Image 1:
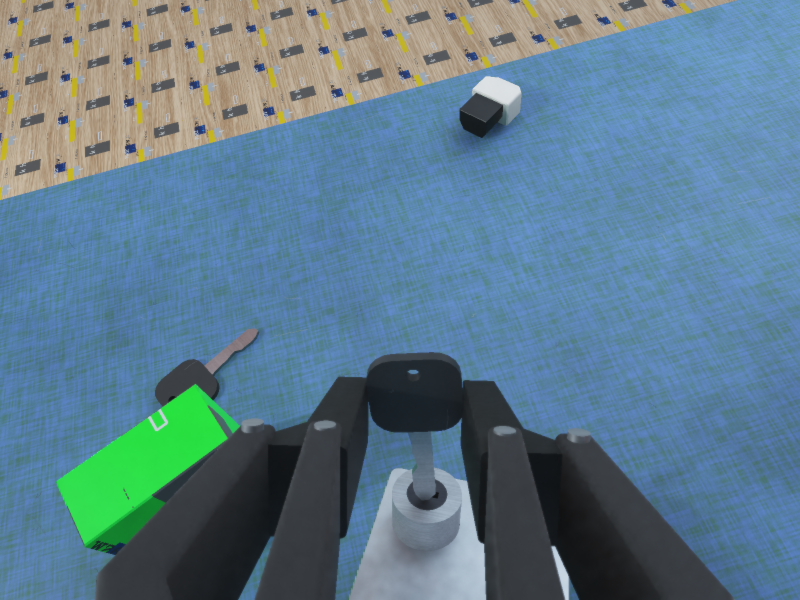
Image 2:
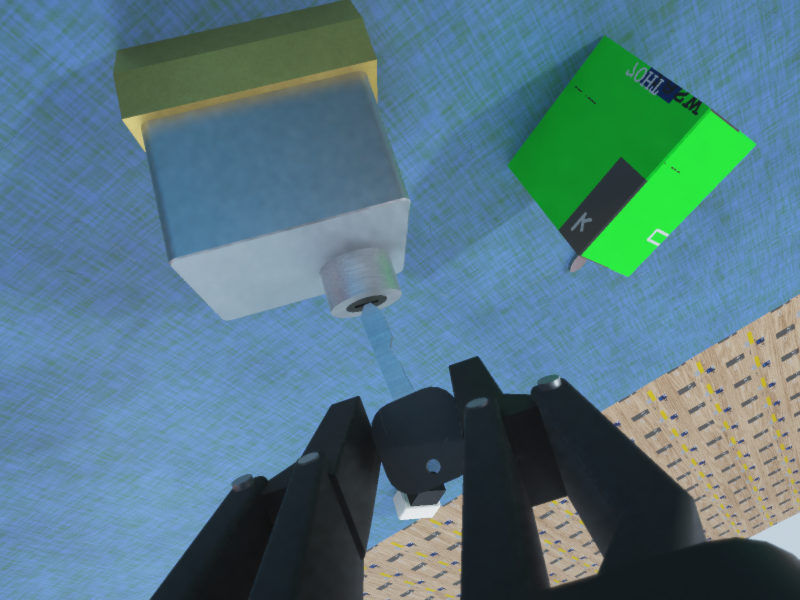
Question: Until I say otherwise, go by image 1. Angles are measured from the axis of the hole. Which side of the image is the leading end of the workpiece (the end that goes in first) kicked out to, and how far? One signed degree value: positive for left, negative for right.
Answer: -5°

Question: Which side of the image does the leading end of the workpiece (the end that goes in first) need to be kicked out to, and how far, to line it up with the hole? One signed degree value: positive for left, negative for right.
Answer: 5°

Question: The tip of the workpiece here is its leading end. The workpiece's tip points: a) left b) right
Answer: b

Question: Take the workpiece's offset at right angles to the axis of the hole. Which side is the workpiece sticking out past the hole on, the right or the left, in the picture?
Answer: left

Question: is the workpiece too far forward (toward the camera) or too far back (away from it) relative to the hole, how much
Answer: too far forward, 2.7 mm

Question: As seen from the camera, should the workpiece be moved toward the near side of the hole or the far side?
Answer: far

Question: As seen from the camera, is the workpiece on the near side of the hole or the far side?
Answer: near

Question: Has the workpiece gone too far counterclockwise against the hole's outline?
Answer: Yes

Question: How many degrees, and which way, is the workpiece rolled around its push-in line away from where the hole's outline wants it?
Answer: 12° counterclockwise.

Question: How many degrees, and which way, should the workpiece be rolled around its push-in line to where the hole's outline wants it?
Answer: 12° clockwise.
